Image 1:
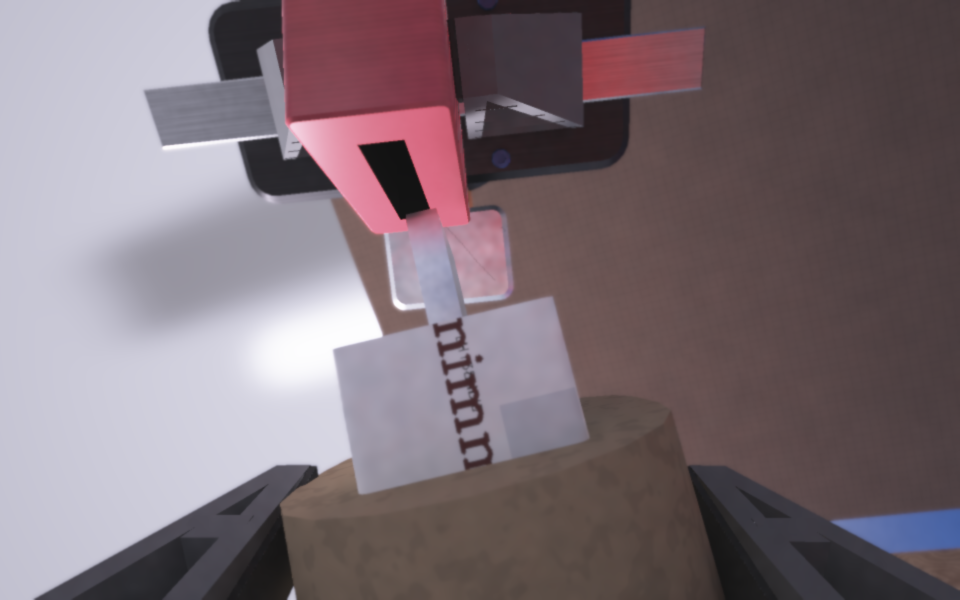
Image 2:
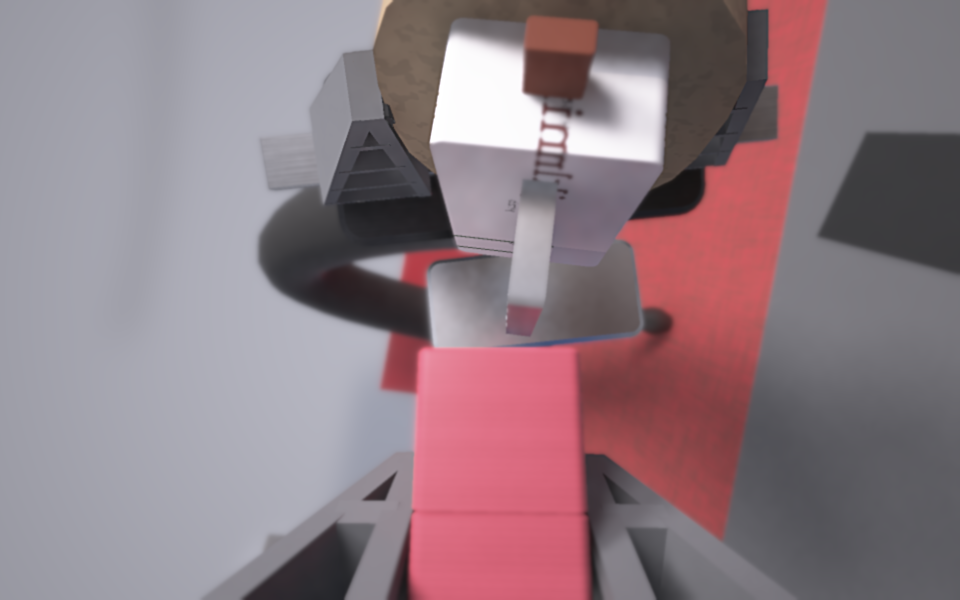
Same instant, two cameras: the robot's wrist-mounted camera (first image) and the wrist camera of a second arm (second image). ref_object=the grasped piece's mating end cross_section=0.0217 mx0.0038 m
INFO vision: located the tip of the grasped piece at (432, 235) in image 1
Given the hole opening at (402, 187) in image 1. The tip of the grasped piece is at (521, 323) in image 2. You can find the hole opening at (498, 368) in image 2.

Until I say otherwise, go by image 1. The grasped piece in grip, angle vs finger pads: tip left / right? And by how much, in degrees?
left, 13°

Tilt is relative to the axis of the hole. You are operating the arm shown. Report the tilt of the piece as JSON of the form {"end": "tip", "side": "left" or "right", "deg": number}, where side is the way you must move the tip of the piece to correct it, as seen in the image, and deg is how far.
{"end": "tip", "side": "right", "deg": 8}

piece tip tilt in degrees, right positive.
-8

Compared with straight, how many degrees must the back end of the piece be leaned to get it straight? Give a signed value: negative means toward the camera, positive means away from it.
-2°

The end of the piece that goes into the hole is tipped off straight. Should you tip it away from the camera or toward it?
away

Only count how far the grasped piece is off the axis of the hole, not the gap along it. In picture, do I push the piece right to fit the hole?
No

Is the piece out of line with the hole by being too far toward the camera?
No

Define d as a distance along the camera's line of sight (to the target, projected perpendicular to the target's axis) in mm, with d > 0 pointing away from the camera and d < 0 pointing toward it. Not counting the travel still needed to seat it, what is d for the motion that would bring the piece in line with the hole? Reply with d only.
-4.9

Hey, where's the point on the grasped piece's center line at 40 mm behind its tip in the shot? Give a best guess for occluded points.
(500, 534)

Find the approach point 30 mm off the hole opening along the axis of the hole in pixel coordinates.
(420, 426)

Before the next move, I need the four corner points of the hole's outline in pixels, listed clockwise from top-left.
(356, 144), (404, 139), (433, 216), (400, 219)

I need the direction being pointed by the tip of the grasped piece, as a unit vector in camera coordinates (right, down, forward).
[-0.23, -0.96, 0.13]

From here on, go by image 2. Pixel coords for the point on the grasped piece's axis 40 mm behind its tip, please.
(553, 49)

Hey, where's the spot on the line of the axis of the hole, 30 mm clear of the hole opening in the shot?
(498, 167)

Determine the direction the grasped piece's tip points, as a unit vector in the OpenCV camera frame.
[-0.14, 0.97, -0.21]

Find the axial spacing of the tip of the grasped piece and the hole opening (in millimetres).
5.0 mm

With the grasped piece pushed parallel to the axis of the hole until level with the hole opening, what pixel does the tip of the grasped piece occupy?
(521, 363)

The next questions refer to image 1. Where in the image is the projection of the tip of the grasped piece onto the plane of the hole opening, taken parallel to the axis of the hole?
(429, 200)

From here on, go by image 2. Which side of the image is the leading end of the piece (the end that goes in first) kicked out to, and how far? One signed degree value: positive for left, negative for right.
8°

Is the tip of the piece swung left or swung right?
It's swung left.

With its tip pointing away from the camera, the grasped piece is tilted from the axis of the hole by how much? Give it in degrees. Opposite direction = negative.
2

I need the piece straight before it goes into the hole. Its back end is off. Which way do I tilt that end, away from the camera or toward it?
Away from the camera.
